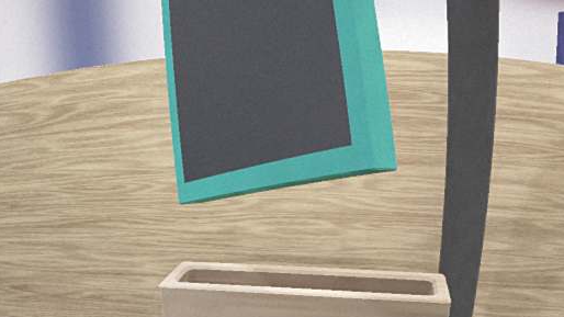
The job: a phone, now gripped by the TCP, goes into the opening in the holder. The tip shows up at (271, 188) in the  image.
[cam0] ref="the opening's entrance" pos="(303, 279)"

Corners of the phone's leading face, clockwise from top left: (177, 205), (375, 169), (400, 170), (203, 202)
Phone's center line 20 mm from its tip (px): (261, 100)

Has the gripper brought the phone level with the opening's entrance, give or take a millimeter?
No
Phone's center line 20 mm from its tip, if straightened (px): (268, 97)
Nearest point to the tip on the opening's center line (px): (302, 186)

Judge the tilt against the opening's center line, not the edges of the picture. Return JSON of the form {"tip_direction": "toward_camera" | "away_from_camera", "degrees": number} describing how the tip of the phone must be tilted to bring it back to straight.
{"tip_direction": "away_from_camera", "degrees": 16}

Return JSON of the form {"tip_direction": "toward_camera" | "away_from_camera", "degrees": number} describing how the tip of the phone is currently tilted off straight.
{"tip_direction": "toward_camera", "degrees": 16}

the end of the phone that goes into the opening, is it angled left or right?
right

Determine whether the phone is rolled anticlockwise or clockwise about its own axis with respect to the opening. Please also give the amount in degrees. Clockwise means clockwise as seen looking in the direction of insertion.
31° clockwise

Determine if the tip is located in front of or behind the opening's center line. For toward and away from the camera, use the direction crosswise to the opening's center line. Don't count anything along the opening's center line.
In front

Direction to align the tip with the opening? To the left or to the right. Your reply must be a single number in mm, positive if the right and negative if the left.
6.8

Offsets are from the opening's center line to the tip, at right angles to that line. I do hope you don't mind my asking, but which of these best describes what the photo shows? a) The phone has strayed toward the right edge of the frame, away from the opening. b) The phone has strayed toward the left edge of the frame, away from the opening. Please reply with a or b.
b
